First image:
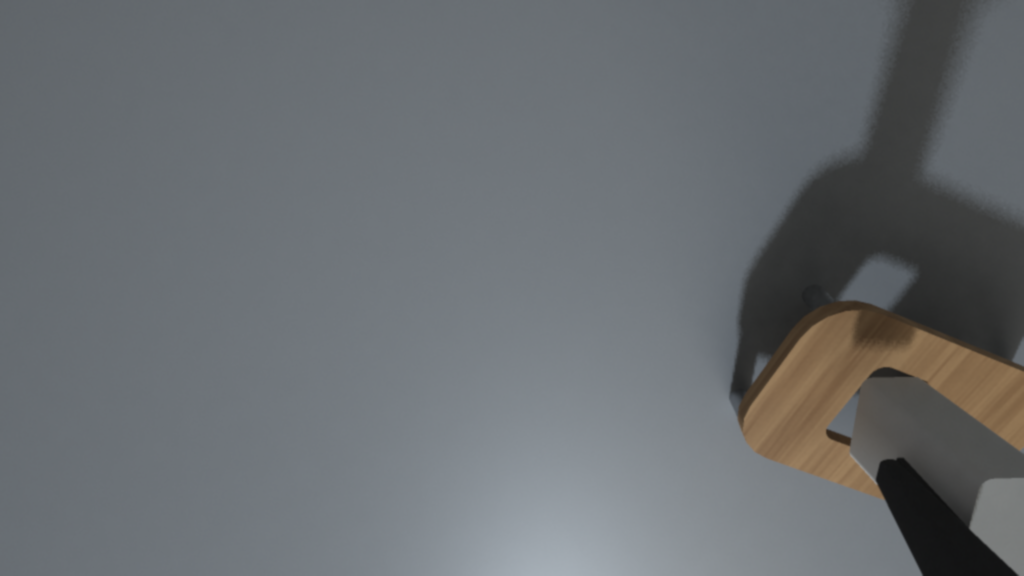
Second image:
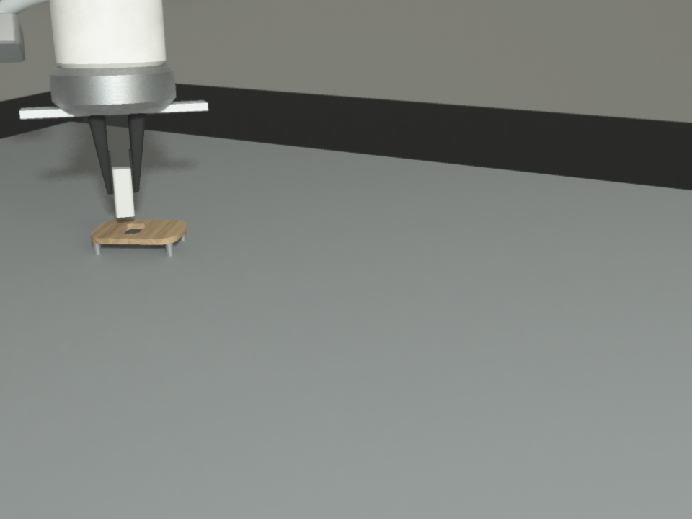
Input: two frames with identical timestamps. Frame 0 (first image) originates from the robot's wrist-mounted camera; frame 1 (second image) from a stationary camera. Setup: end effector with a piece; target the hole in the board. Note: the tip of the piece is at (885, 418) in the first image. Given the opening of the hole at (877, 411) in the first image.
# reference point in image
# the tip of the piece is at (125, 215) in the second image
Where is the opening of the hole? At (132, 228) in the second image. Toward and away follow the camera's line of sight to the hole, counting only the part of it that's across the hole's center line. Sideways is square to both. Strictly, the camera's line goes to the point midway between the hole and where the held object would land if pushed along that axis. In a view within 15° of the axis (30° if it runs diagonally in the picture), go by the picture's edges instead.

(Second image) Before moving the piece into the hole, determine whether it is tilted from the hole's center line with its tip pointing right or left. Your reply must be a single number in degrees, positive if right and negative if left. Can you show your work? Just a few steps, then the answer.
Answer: Tip at (125, 215)
30 mm back along its center line: (121, 173)
If it were straight, that would be at (120, 174)
The difference has a component of 1.4 px right
At about 1.47 px/mm, that's 1.4 / 1.47 = 1.0 mm
Its rear end leans asin(1.0 / 30) = 2° that way, so its tip points left
So: -2
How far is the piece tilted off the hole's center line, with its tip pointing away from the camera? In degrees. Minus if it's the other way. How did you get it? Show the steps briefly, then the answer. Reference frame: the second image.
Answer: If it were straight, the piece would be seen about 73° from end-on
It's seen about 82° from end-on
Its rear end leans 82 - 73 = 9° away from the camera, so its tip points toward the camera
So: -9
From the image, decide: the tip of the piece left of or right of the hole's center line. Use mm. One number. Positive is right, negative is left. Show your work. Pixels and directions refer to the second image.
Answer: Tip at (125, 215), hole at (132, 228)
Gap along the axis ≈ 8.9 mm
Pushed straight in, it lands at (126, 227)
Its miss has a component of 6.1 px left
Scale that way ≈ 1.44 px/mm
Offset = 6.1 / 1.44 = 4.2 mm
So: -4.2
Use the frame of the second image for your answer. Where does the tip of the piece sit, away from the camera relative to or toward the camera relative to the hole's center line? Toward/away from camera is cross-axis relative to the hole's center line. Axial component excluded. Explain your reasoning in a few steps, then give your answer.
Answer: The second image: tip at (125, 215), hole at (132, 228)
The first image: tip at (885, 418), hole at (877, 411)
Let g be the gap along the axis, d the offset away from the second image's camera, and s the offset to the right in the second image
s ≈ -4.2 mm
In the second image it looks 10.0 mm out along the axis: 0.95 g + 0.3 d = 10.0
In the first image it looks 1.9 mm out along the axis: 0.72 g - 0.51 d + 0.47 s = 1.9
Solving: g = 8.9 mm, d = 5.0 mm
So: away
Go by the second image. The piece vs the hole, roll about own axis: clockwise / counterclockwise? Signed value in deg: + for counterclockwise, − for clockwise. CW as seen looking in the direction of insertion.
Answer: 23
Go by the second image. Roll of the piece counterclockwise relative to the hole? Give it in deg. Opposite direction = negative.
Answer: 23
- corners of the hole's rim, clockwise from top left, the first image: (879, 362), (938, 385), (875, 455), (820, 435)
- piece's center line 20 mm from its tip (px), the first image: (950, 477)
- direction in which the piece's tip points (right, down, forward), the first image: [-0.01, -0.32, 0.95]
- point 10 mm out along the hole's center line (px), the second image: (131, 215)
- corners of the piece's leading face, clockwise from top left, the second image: (115, 214), (133, 212), (134, 216), (116, 217)
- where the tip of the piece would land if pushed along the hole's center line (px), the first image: (864, 392)
